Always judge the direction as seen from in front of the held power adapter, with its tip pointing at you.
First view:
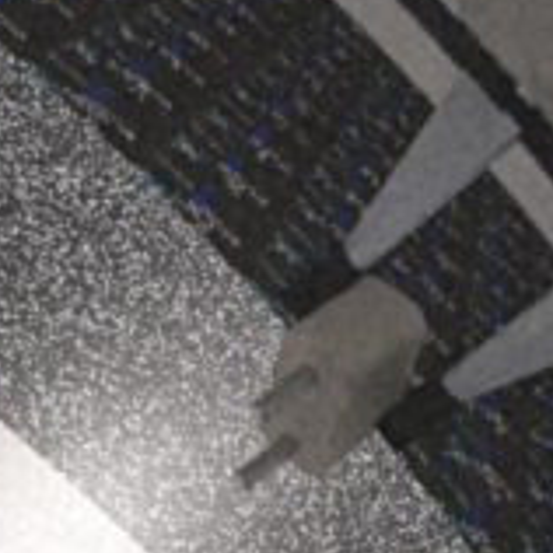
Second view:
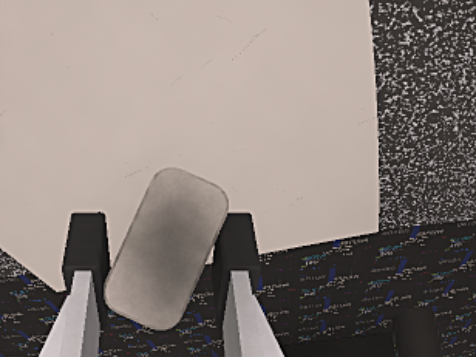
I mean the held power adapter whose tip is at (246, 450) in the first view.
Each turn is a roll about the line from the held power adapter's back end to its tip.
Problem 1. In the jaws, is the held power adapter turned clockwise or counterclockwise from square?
Counterclockwise
